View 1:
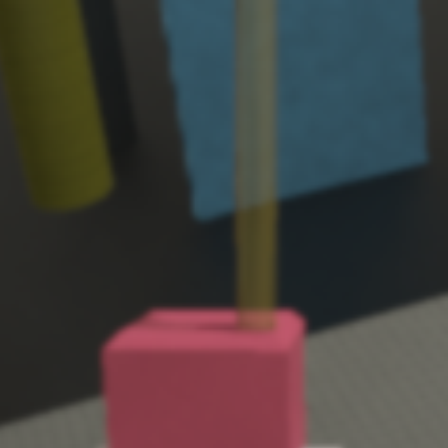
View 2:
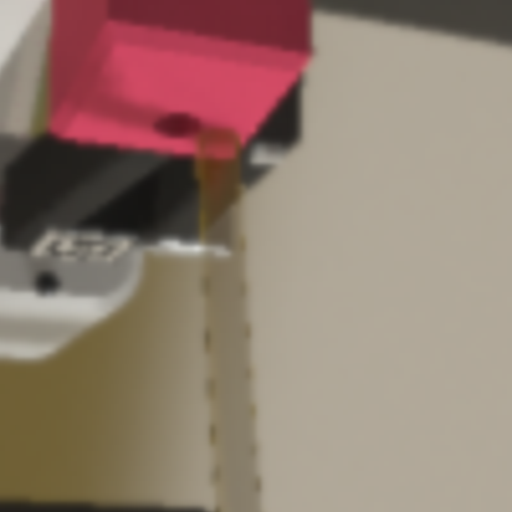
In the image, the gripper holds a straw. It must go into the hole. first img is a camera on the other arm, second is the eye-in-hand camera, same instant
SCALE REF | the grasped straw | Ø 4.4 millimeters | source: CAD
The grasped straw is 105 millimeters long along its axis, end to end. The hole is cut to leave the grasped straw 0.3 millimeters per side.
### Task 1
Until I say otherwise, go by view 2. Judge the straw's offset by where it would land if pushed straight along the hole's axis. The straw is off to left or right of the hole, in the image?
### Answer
Right
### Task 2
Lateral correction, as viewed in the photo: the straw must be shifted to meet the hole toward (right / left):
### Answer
Left
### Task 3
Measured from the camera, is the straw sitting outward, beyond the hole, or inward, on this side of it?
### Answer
Outward
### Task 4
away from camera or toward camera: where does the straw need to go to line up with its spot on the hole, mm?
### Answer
toward camera, 2.7 mm
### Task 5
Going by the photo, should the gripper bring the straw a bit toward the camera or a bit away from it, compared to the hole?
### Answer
A bit toward the camera, 2.7 mm.
